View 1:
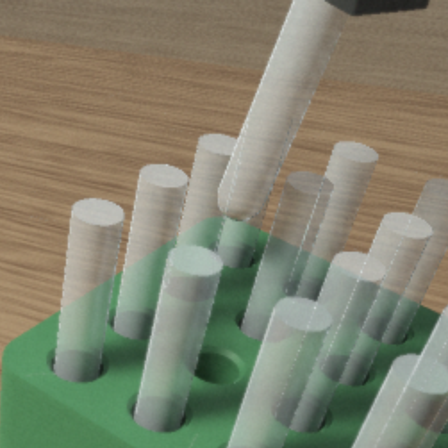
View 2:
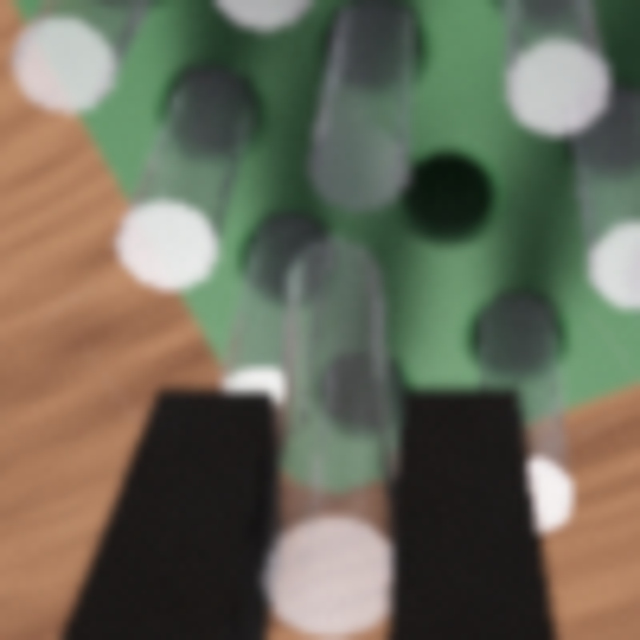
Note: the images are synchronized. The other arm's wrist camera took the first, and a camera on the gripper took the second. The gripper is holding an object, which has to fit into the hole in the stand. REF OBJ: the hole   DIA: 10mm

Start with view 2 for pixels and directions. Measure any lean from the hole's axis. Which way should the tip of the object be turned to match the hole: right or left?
Right

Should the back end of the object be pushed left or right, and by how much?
Left, 3°

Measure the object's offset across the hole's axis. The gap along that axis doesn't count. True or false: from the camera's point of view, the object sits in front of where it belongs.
True

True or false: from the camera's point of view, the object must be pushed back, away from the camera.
True

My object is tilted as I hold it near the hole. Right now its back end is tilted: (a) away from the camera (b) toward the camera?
b

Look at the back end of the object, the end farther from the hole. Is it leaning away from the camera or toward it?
Toward it

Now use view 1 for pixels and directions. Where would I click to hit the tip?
x=232, y=217

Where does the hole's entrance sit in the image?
x=215, y=364

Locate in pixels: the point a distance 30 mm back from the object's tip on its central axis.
x=308, y=37

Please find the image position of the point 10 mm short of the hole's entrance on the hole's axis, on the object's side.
x=227, y=320

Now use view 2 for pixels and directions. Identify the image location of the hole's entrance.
x=448, y=196

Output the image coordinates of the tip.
x=335, y=270

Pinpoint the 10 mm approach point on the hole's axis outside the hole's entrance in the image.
x=447, y=239

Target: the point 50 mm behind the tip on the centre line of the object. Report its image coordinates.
x=333, y=543

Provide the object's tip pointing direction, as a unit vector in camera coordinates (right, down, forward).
[-0.07, -0.28, 0.96]

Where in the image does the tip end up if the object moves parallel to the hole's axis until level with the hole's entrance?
x=350, y=162

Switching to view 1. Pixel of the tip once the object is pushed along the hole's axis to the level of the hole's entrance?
x=202, y=329

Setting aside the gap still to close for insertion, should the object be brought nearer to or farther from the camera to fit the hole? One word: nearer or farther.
nearer

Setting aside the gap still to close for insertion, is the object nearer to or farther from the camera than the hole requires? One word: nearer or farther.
farther
